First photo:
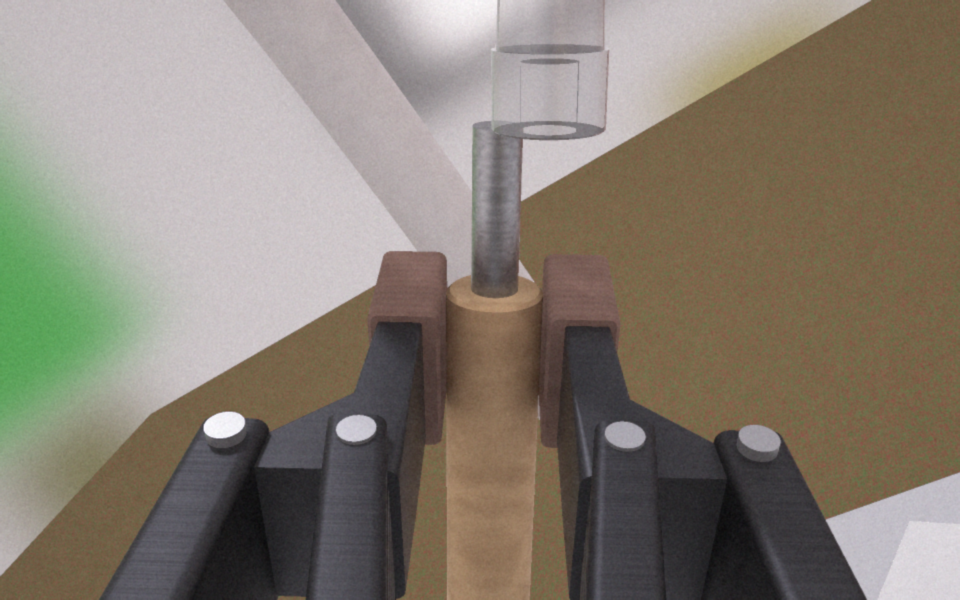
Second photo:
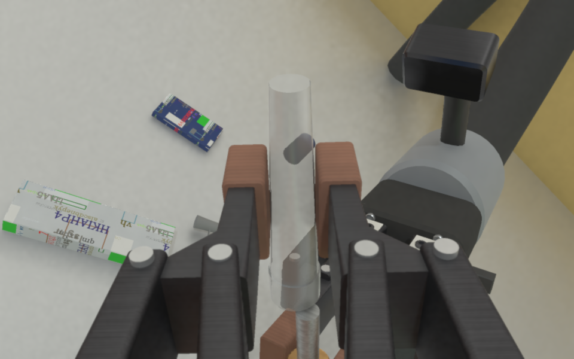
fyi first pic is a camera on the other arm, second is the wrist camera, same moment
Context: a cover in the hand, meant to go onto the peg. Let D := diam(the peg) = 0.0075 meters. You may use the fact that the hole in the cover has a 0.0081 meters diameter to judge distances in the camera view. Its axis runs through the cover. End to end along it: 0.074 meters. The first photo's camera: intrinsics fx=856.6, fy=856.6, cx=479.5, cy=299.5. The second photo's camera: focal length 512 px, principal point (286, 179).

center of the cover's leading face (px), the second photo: (294, 292)
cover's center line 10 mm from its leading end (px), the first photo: (549, 57)
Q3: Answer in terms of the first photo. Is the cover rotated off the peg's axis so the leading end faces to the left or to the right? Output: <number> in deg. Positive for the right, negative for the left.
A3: 1
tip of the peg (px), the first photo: (497, 125)
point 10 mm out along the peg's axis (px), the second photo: (307, 288)
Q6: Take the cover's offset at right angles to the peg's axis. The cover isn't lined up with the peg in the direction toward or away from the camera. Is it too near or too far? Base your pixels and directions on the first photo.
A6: Too near
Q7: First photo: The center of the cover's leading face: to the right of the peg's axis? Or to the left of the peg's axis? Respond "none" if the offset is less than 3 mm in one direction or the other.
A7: right
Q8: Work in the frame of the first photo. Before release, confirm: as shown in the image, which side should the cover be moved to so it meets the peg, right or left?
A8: Left
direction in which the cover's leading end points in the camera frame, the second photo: [0.03, 0.80, 0.60]
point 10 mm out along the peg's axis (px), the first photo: (499, 55)
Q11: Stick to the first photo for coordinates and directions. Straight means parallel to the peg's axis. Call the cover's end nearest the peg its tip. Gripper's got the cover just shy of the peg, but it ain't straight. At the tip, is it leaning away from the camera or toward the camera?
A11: Toward
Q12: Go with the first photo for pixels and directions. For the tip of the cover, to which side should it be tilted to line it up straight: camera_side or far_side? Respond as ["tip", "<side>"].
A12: ["tip", "far_side"]
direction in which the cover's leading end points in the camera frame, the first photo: [0.01, 0.93, 0.36]
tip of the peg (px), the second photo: (307, 311)
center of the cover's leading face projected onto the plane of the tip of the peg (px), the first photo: (548, 133)
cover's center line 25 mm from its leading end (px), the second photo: (293, 235)
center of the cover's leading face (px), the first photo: (548, 130)
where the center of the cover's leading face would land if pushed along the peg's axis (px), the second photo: (294, 293)
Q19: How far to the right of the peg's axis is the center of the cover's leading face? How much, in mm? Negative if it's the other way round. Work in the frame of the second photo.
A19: -3.9
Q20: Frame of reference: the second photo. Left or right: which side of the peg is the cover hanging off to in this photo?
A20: left
